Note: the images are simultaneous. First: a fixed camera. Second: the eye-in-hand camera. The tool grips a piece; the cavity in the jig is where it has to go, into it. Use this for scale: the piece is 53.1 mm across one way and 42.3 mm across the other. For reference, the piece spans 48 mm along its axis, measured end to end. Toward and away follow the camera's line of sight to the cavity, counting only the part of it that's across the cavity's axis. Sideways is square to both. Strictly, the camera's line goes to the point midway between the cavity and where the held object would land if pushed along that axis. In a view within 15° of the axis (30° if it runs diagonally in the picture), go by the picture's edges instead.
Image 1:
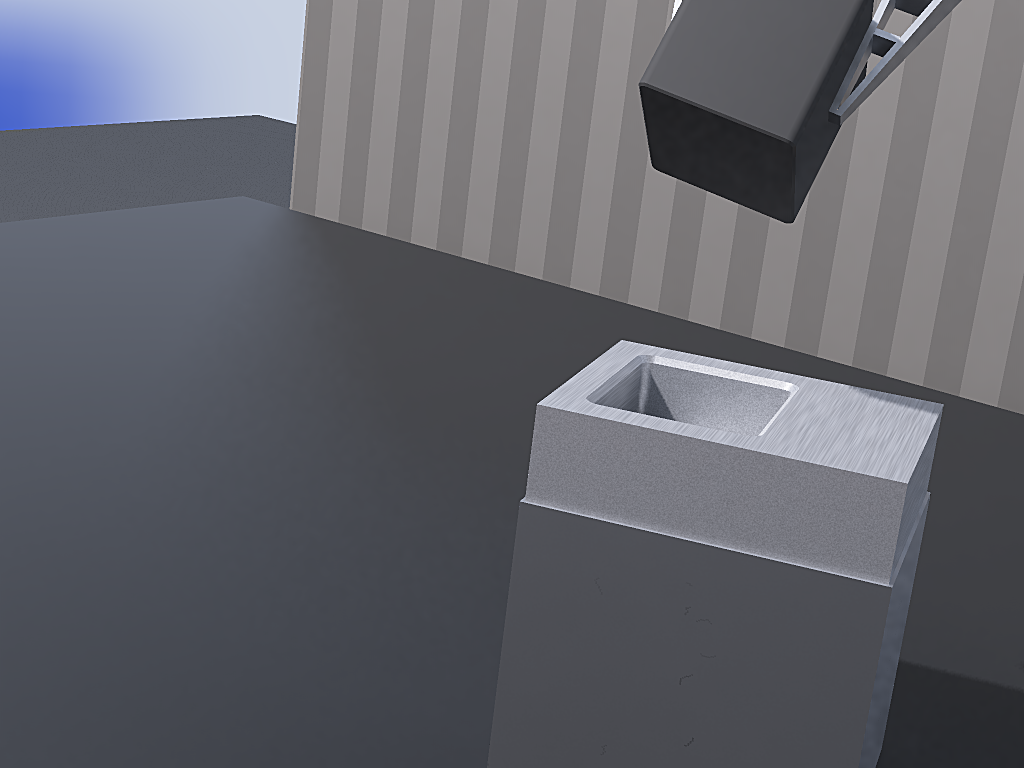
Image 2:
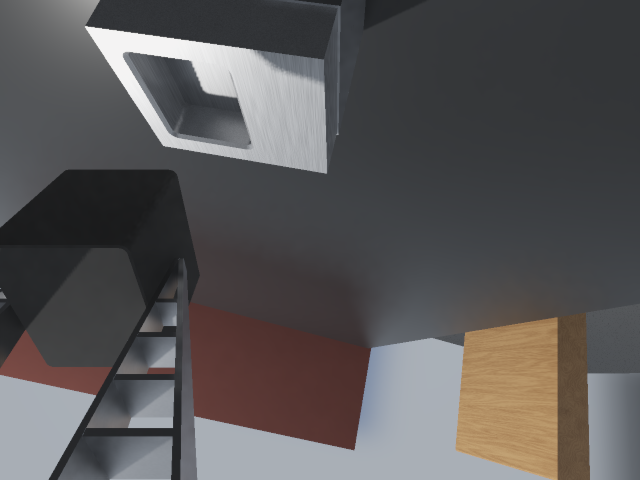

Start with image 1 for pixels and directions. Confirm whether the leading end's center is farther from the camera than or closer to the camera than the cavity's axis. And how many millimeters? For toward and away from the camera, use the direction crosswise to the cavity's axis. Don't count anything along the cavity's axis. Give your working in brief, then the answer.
Image 1: leading end at (718, 157), cavity at (696, 392)
Image 2: leading end at (137, 228), cavity at (195, 106)
Let g be the gap along the axis, d the offset away from image 1's camera, and s the offset to the right in image 1
s ≈ -3.4 mm
In image 1 it looks 60.7 mm out along the axis: 0.96 g + 0.27 d = 60.7
In image 2 it looks -2.9 mm across the axis (right is positive): -0.67 d + 0.74 s = -2.9
Solving: g = 63.1 mm, d = 0.6 mm
So: Farther, 0.6 mm

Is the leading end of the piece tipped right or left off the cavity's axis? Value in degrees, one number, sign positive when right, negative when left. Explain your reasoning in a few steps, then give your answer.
Leading end at (718, 157)
30 mm back along its center line: (767, 60)
If it were straight, that would be at (735, 40)
The difference has a component of 35.0 px right
At about 3.92 px/mm, that's 35.0 / 3.92 = 8.9 mm
Its tail end leans asin(8.9 / 30) = 17° that way, so its leading end points left
So: -17

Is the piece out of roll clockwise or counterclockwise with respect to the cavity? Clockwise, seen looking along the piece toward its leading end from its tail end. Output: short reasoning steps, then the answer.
Across its leading end, its midline runs from (646, 128) to (791, 187)
Matched to the cavity, that would run from (646, 129) to (791, 186)
So it's rolled about 2° counterclockwise
So: Counterclockwise

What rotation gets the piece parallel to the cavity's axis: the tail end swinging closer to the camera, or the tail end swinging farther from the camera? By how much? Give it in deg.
Closer, 30°

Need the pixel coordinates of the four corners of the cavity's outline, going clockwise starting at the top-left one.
(589, 400), (645, 355), (794, 385), (754, 435)

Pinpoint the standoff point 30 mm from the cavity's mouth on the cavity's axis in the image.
(712, 283)

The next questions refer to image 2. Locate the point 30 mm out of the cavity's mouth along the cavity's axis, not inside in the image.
(173, 161)

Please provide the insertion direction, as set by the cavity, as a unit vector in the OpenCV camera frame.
[0.21, -0.91, 0.36]

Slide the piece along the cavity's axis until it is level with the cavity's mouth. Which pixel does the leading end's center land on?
(188, 106)

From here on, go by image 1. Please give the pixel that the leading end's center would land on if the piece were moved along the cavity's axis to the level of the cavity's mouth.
(683, 390)
